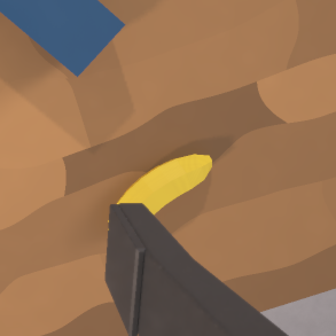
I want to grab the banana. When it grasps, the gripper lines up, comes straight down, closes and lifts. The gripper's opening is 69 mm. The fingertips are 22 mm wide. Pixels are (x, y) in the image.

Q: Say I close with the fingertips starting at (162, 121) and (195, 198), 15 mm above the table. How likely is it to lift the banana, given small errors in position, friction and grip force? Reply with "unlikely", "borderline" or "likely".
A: borderline
